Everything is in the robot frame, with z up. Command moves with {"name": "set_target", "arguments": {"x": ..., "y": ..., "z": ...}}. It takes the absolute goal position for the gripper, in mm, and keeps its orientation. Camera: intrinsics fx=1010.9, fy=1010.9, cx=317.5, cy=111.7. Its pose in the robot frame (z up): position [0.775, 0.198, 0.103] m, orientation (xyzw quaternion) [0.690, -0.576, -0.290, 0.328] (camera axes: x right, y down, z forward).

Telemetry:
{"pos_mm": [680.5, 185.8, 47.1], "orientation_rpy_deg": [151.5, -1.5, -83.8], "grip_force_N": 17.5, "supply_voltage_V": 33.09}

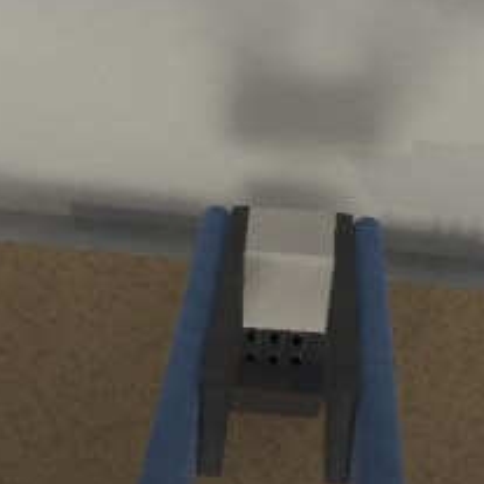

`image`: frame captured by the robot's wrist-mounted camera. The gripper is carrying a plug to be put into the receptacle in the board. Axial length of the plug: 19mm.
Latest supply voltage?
33.09 V
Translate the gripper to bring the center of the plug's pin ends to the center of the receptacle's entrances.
{"name": "set_target", "arguments": {"x": 678.0, "y": 186.4, "z": 47.2}}
